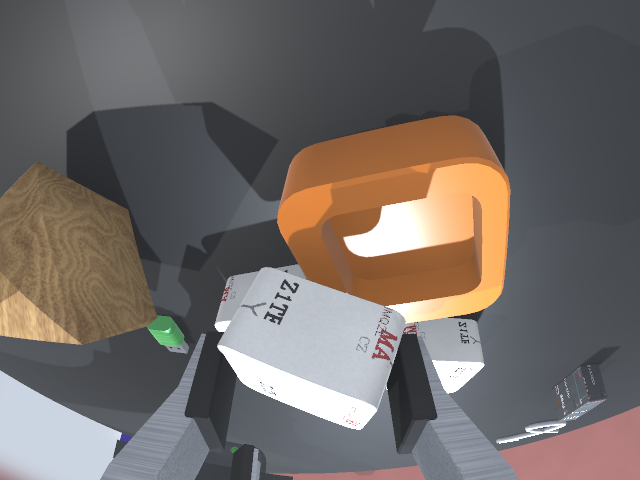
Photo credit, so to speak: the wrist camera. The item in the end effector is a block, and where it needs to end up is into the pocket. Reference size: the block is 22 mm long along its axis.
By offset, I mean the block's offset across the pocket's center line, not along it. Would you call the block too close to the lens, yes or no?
No
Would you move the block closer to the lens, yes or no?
Yes
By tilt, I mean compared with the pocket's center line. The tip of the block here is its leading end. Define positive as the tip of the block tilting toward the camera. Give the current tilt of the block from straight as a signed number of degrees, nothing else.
4
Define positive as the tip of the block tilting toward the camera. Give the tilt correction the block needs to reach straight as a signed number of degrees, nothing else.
-4
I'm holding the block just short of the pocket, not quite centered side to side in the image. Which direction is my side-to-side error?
Leftward.
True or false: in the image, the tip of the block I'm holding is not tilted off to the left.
True
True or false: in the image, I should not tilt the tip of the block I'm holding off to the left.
False
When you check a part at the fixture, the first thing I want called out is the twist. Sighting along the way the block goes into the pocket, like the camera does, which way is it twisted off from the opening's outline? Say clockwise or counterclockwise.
clockwise
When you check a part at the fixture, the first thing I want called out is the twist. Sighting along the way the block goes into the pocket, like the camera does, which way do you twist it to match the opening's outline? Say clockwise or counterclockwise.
counterclockwise
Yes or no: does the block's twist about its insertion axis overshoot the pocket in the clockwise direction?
Yes
